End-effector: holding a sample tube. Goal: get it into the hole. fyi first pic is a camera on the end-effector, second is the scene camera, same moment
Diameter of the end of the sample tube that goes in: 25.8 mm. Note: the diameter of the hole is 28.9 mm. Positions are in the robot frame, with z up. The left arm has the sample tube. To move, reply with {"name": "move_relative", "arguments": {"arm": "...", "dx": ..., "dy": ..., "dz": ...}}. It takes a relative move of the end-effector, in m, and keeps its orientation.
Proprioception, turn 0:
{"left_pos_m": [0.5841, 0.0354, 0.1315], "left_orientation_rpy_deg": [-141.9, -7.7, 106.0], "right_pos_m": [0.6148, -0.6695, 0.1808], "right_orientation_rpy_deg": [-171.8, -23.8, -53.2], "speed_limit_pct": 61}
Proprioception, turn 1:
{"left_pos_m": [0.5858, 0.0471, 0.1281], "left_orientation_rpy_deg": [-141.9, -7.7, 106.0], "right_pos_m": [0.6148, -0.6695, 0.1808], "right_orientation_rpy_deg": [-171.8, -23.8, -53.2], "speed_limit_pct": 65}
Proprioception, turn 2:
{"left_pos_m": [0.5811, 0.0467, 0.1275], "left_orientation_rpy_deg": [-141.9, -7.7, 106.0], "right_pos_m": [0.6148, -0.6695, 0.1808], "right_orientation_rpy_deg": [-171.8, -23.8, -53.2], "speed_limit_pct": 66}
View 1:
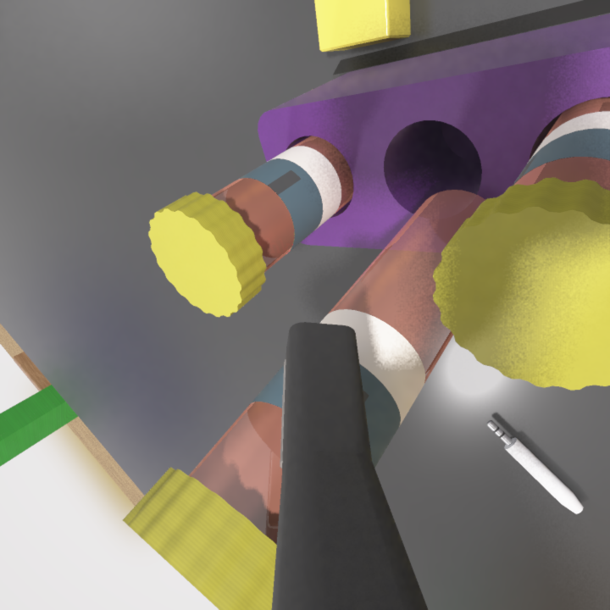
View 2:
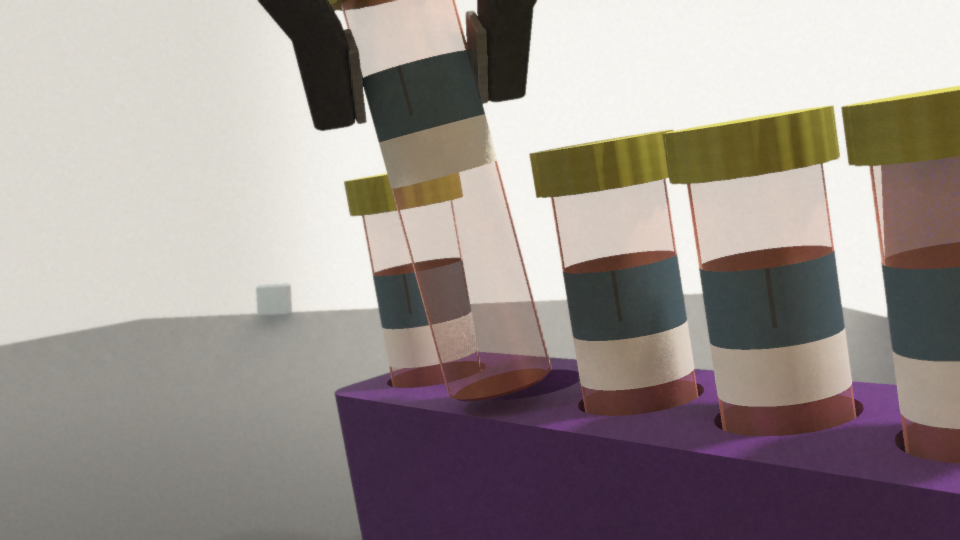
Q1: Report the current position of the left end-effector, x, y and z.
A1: [0.5811, 0.0467, 0.1275]
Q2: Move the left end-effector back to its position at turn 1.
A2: {"name": "move_relative", "arguments": {"arm": "left", "dx": 0.0047, "dy": 0.0004, "dz": 0.0006}}
